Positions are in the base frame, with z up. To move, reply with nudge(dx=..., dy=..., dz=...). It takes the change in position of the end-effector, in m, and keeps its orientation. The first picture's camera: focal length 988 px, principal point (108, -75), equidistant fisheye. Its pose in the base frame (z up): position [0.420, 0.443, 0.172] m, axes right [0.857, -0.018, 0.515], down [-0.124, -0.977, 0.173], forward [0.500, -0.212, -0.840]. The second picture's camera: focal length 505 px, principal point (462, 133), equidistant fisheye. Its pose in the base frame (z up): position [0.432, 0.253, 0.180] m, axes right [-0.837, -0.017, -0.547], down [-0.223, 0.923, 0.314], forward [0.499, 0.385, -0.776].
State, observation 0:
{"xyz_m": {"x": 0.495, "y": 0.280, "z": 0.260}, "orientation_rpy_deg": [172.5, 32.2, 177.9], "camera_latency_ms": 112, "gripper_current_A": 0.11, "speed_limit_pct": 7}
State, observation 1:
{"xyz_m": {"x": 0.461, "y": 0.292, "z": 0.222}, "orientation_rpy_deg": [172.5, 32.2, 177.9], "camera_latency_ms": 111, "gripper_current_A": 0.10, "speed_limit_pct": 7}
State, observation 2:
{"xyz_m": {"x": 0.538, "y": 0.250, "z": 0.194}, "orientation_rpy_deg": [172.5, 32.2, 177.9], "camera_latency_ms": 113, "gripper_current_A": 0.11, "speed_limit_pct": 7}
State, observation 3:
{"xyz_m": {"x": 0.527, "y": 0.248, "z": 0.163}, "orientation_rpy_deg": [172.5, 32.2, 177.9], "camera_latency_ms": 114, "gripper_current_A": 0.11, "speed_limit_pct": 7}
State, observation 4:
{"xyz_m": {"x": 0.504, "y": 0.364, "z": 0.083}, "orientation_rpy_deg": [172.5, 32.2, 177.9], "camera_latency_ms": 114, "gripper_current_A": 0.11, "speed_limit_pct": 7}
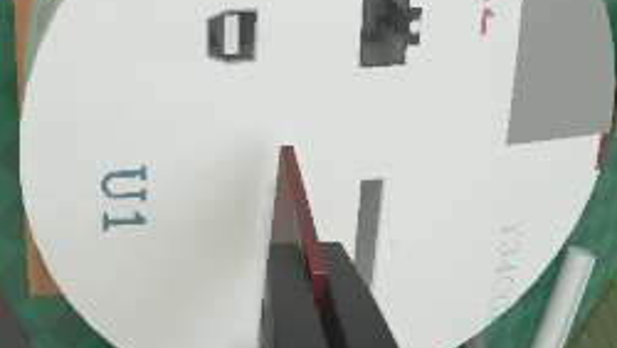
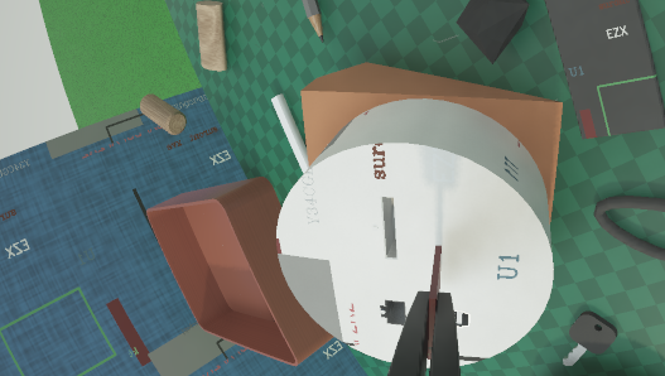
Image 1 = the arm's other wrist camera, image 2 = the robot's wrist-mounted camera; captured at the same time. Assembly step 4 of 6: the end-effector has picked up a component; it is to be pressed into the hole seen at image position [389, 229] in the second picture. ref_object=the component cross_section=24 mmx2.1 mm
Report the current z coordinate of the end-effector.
0.083 m
